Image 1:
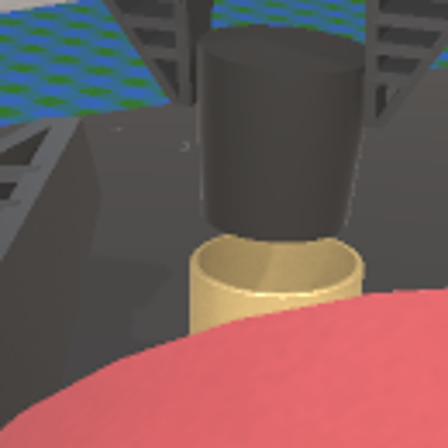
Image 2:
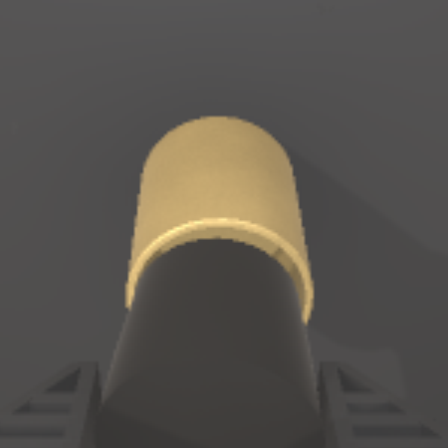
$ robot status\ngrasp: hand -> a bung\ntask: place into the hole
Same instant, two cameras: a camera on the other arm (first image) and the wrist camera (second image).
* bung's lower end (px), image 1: [275, 214]
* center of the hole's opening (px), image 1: [277, 259]
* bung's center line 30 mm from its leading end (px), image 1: [286, 61]
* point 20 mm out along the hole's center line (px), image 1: [281, 163]
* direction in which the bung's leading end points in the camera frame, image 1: [-0.13, 0.93, 0.35]
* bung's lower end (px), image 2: [216, 309]
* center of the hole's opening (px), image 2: [219, 301]
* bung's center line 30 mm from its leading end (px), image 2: [209, 435]
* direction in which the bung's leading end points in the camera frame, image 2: [0.04, -0.67, 0.74]
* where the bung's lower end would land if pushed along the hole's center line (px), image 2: [216, 269]
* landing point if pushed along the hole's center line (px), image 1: [273, 273]

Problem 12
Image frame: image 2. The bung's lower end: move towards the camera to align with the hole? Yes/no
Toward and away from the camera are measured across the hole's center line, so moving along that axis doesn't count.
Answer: no

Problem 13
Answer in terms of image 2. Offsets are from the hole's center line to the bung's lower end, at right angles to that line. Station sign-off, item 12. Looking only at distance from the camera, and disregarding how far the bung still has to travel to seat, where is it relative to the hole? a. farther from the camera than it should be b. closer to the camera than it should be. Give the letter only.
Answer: b

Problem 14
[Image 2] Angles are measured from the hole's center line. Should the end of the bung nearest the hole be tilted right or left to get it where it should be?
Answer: left

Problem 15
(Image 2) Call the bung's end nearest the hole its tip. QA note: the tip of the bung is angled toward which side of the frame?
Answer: Right

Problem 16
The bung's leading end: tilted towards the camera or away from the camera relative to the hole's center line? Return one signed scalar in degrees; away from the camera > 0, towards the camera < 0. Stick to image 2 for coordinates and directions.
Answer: 0

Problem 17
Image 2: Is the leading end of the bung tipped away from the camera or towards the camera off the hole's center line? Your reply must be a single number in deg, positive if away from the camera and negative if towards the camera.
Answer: 0

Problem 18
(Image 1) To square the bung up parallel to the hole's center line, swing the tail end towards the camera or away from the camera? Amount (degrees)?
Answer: 0°
